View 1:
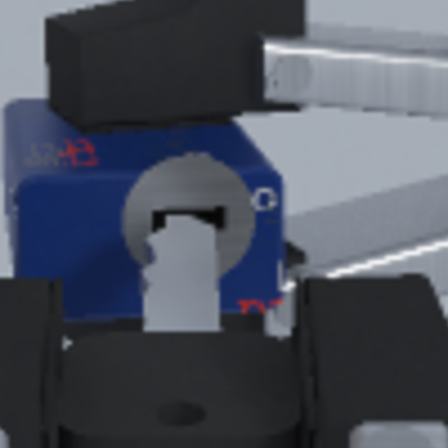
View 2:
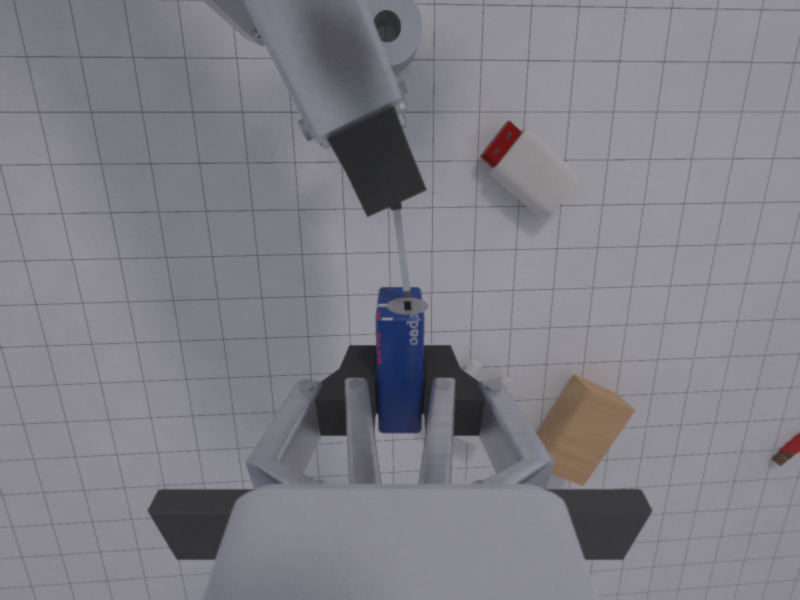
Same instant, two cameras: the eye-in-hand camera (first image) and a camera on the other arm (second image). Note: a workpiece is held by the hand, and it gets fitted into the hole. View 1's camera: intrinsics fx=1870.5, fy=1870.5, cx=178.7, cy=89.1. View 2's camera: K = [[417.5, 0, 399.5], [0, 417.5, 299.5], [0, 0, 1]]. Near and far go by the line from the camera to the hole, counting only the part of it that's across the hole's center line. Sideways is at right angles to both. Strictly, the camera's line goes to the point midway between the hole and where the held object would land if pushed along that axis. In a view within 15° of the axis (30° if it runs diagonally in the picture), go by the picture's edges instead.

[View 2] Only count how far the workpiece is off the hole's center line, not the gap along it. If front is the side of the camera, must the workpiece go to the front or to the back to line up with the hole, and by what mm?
To the front, 1.4 mm.
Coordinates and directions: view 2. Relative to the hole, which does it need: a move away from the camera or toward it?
toward
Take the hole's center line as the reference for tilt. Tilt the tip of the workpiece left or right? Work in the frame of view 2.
Left
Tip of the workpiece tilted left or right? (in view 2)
Right
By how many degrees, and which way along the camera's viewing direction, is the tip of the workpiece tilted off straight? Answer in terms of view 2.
7° toward the camera
